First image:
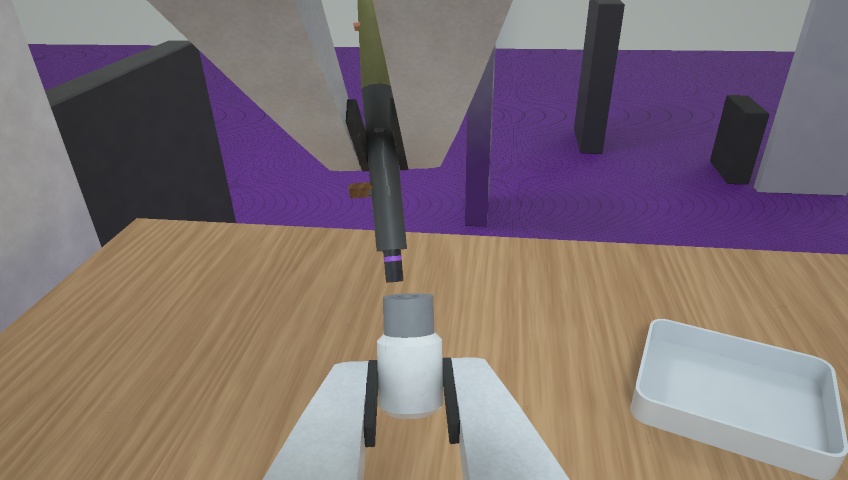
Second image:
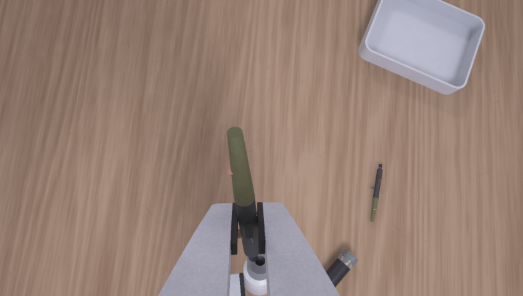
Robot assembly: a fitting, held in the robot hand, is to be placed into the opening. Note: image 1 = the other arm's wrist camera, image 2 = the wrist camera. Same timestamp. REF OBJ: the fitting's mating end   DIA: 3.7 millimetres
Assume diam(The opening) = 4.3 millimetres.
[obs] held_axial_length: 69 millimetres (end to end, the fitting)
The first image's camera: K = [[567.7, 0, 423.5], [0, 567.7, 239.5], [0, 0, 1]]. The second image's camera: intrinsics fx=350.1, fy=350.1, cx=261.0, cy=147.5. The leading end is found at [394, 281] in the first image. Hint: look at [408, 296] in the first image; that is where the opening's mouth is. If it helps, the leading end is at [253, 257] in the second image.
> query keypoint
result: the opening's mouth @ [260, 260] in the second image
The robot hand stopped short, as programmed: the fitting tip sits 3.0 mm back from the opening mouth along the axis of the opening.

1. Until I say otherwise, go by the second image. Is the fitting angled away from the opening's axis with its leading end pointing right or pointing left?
right
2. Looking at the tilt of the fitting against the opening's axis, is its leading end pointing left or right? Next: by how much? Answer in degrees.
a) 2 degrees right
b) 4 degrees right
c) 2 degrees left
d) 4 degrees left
b
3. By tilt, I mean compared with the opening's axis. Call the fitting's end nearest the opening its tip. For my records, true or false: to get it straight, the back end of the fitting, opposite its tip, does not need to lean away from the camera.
True
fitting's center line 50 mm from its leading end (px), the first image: [372, 47]
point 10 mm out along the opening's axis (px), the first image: [406, 248]
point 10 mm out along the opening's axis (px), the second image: [260, 250]
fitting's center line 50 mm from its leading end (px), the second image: [241, 179]
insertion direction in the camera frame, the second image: [-0.03, 0.63, 0.78]
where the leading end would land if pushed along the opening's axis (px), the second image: [253, 260]
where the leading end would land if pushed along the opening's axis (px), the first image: [395, 296]
